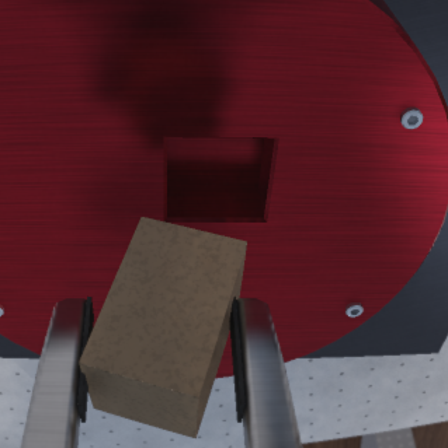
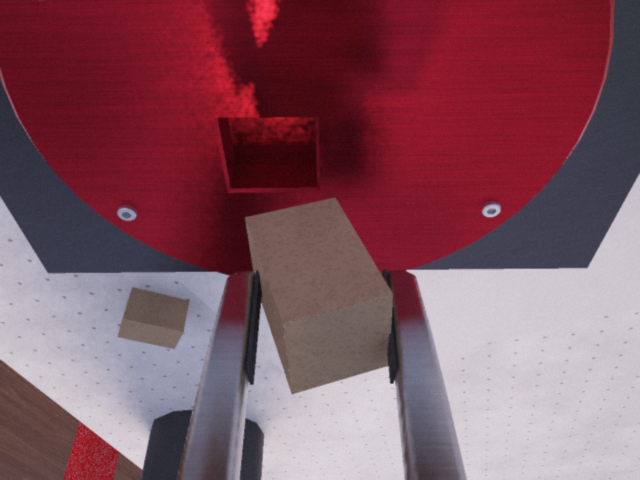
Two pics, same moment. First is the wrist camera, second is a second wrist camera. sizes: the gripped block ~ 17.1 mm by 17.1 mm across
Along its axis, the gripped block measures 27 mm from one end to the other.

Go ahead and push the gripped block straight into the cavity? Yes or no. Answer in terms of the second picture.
No. Tilt the gripped block's rear end 17 degrees left and 12 degrees away from the camera, pivoting on its tip. Move the gripped block 6 mm left and 1 mm towards the camera. Then guide it straight in.
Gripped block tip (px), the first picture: (193, 259)
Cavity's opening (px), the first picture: (218, 182)
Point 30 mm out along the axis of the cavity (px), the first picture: (230, 298)
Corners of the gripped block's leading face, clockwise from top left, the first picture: (141, 216), (247, 241), (239, 299), (146, 275)
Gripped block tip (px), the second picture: (294, 243)
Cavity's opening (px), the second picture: (270, 157)
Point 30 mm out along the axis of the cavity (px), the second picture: (260, 266)
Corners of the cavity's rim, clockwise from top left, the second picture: (217, 120), (315, 119), (317, 189), (230, 190)
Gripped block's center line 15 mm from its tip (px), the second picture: (317, 295)
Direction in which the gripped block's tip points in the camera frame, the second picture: [-0.31, -0.58, 0.75]
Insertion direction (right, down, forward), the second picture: [0.00, -0.75, 0.67]
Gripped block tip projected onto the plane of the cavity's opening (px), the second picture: (297, 162)
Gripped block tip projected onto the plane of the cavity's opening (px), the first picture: (188, 174)
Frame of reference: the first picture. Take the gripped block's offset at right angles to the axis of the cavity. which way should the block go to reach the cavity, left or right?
right
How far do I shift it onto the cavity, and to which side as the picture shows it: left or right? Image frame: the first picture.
6 mm to the right
